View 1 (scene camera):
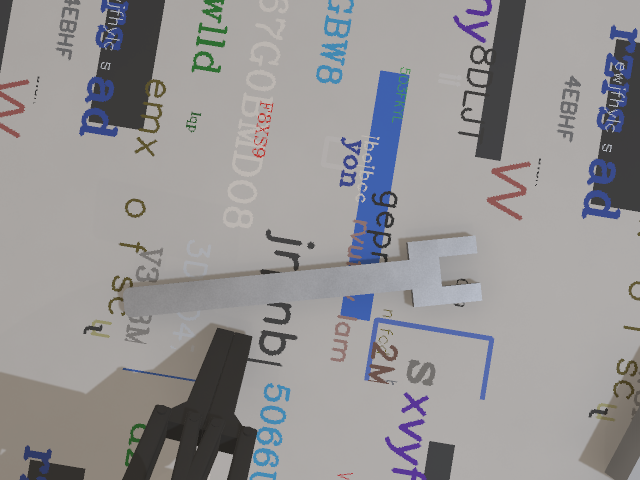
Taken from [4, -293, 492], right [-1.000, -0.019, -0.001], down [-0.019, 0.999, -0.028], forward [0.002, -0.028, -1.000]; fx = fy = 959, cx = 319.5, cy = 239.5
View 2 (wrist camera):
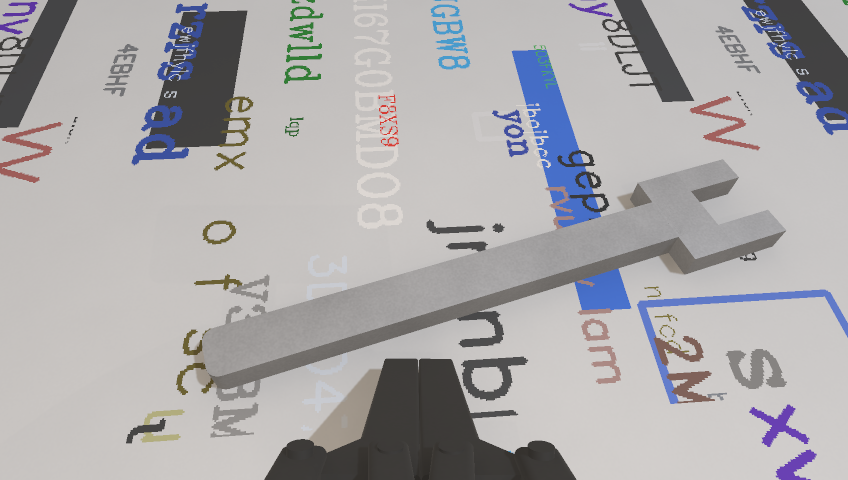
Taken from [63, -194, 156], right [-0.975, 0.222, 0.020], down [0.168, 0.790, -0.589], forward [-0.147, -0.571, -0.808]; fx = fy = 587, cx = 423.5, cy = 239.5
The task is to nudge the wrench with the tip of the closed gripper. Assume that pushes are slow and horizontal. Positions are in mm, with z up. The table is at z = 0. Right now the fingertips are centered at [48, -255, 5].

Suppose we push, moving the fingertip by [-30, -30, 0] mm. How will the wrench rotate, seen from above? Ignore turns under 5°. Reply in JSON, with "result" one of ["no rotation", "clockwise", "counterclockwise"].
{"result": "clockwise"}

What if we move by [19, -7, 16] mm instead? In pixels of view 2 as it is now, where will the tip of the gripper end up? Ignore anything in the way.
[337, 346]

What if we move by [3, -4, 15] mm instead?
[404, 347]
